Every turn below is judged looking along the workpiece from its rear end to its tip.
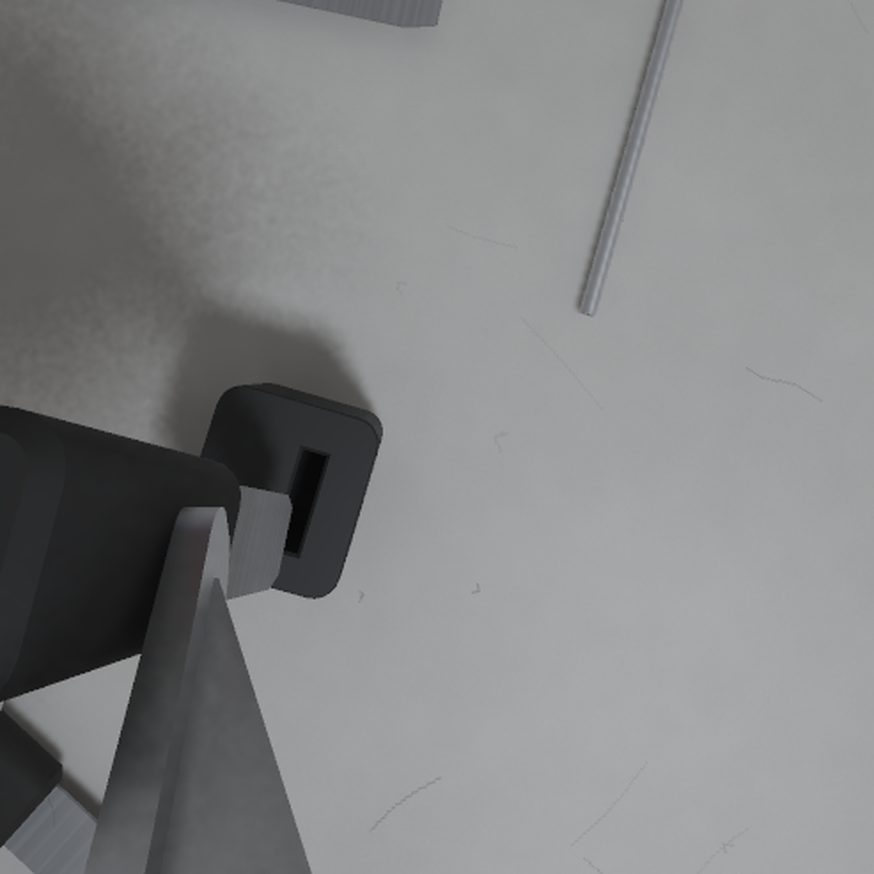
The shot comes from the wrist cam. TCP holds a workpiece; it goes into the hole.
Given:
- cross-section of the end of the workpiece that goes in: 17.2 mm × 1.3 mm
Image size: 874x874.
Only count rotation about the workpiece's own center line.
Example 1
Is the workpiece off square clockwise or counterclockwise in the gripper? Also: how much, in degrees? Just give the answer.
Clockwise, 9°
